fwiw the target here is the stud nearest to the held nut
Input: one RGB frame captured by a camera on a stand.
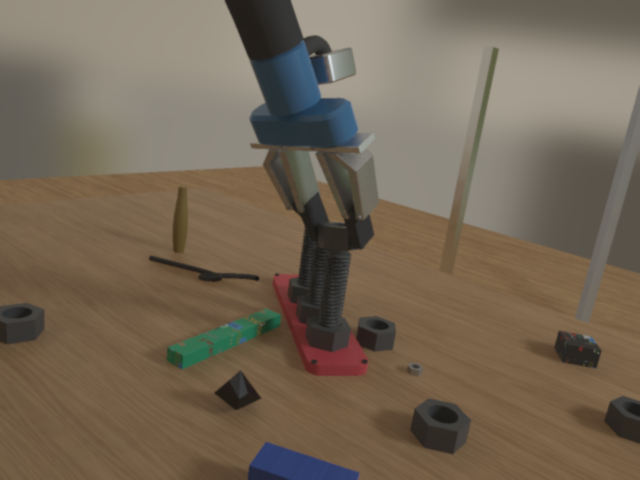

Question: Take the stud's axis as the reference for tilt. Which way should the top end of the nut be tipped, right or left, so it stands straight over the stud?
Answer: It should be tipped right.

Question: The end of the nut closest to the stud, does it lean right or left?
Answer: It leans right.

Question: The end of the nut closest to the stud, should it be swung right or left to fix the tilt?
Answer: It should be swung left.

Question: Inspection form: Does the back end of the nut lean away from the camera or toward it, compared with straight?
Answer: The back end leans 7° away from the camera.

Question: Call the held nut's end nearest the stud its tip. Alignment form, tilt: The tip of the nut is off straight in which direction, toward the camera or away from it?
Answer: The tip is off straight by 7° toward the camera.
